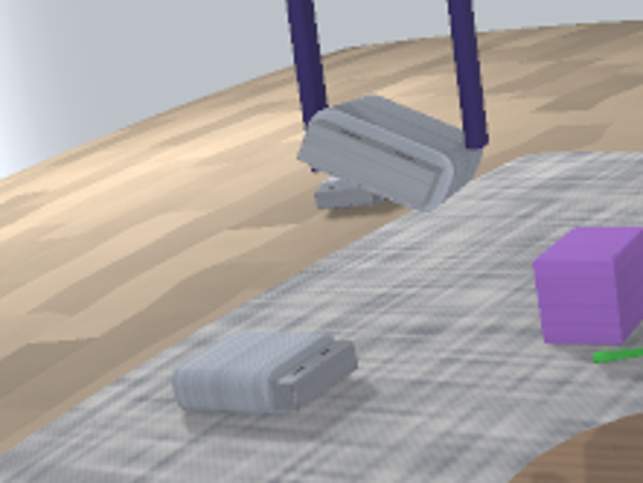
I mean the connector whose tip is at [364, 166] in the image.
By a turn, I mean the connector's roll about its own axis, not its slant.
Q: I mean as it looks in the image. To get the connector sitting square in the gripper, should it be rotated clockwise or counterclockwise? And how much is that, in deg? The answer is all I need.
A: 30.7° counterclockwise
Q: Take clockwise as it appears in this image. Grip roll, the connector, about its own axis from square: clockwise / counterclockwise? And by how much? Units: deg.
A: 30.7° clockwise
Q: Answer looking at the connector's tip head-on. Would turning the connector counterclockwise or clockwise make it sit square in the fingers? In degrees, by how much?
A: 30.7° counterclockwise
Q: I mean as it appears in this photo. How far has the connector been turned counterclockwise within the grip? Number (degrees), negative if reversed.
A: -30.7
